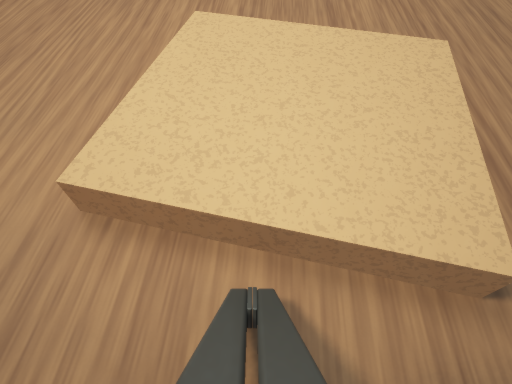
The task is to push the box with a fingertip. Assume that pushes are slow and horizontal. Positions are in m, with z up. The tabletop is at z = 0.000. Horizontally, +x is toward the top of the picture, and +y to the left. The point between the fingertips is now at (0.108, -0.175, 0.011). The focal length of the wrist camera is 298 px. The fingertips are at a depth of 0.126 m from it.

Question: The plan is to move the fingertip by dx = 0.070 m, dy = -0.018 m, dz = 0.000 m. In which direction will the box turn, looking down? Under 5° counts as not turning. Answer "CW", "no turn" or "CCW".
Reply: no turn
